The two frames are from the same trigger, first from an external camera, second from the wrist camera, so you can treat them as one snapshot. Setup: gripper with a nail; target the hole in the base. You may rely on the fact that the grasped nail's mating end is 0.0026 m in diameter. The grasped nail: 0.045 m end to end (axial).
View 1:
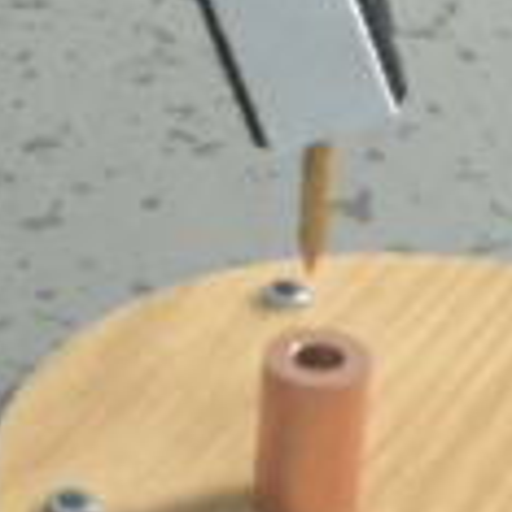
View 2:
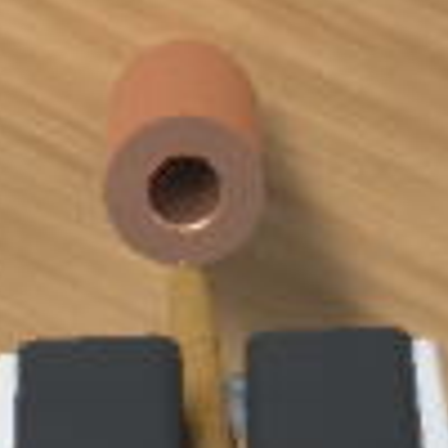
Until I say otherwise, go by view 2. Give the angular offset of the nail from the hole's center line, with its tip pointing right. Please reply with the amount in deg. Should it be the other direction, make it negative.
-3
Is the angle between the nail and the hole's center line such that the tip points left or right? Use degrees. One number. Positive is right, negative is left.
-3
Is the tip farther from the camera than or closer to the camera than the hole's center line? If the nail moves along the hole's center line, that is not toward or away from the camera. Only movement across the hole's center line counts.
farther
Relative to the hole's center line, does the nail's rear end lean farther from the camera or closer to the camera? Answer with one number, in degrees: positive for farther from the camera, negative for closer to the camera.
1
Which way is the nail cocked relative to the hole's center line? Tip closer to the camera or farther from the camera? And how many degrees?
1 degree closer
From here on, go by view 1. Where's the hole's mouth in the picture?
[317, 356]
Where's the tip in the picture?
[309, 274]
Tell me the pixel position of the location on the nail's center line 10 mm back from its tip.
[315, 183]
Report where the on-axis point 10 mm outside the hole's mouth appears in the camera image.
[325, 264]
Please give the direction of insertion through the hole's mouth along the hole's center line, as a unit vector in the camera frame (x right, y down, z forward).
[-0.07, 0.93, 0.36]
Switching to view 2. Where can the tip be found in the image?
[184, 263]
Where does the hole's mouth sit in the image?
[184, 191]
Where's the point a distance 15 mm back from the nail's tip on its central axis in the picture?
[199, 366]
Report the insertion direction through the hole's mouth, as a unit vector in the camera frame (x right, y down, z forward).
[0.08, -0.43, 0.90]
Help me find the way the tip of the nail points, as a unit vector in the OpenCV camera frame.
[0.02, -0.45, 0.89]
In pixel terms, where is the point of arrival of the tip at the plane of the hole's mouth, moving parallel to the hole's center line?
[183, 212]
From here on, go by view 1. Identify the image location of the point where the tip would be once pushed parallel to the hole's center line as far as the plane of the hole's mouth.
[302, 355]
